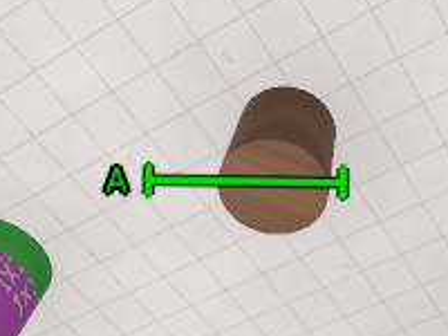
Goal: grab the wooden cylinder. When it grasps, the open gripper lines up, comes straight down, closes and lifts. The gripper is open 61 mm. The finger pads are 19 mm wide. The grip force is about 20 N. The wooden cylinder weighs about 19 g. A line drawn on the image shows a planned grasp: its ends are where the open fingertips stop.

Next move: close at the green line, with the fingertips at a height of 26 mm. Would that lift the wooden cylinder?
Yes.
